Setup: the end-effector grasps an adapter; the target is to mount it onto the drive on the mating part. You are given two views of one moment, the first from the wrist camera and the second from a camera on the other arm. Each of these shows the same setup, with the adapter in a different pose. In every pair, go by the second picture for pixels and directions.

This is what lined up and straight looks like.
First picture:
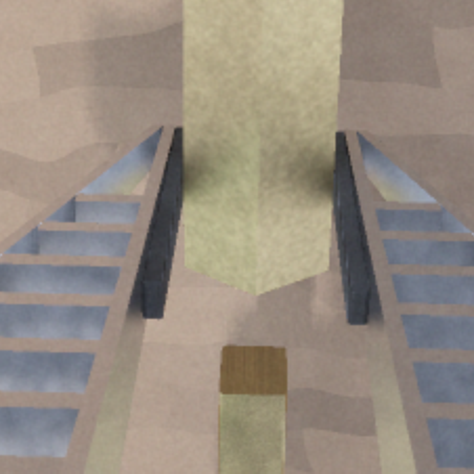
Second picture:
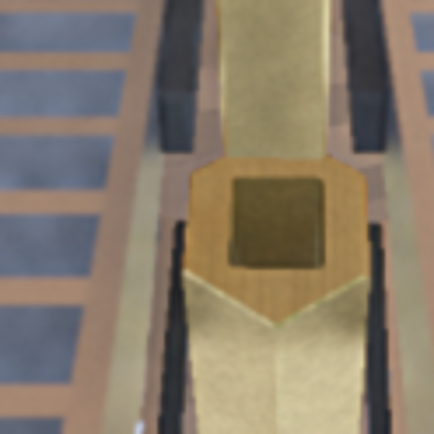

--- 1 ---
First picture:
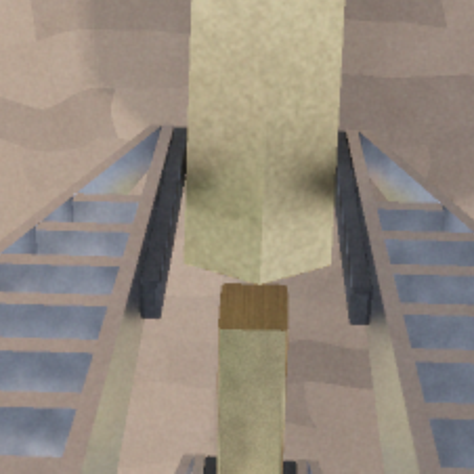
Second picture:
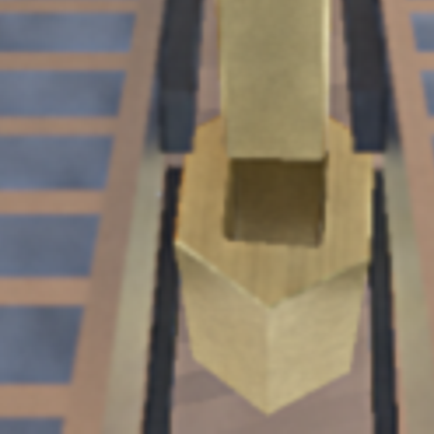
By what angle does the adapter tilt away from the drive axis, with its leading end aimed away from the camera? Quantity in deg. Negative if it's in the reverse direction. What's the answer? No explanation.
-11
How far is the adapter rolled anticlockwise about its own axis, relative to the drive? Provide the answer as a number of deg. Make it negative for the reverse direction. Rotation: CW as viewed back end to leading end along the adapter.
3
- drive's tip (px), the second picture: (275, 111)

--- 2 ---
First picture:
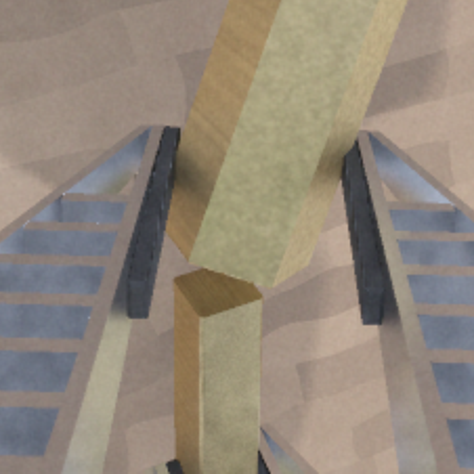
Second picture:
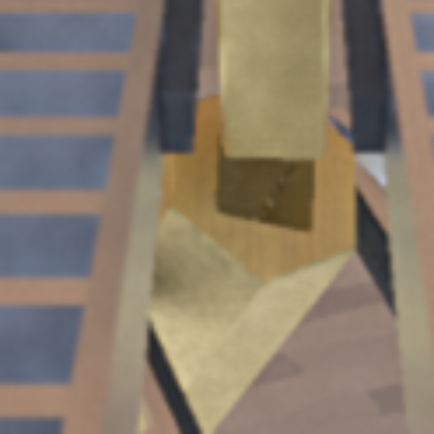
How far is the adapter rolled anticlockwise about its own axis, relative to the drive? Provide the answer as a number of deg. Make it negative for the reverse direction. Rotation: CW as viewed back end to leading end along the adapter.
1
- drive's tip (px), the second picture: (275, 111)

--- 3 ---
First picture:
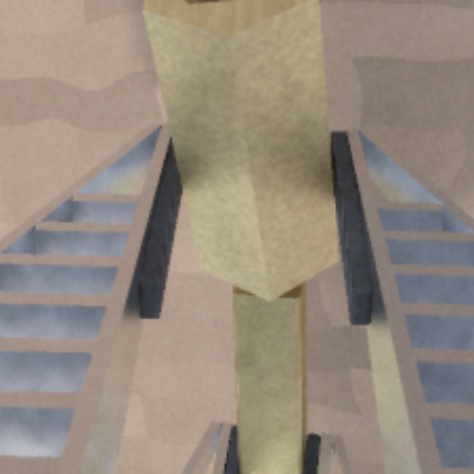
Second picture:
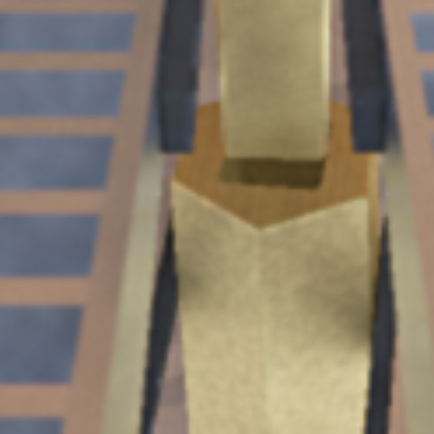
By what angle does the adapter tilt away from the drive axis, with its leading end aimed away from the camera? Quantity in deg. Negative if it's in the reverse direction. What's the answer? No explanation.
19
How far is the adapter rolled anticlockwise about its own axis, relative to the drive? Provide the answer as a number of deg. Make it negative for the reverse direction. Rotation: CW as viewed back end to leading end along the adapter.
7
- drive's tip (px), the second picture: (275, 111)

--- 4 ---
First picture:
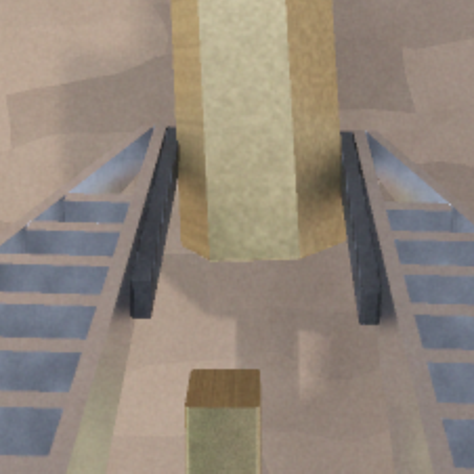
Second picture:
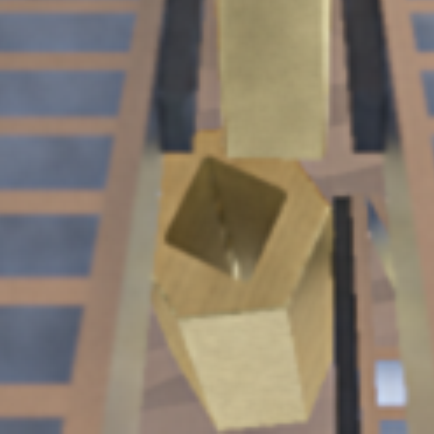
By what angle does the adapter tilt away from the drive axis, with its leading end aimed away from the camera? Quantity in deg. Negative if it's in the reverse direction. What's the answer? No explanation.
-9
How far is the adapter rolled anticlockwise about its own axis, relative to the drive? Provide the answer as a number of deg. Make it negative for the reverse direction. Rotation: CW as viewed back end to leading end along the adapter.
24
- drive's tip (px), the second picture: (275, 111)
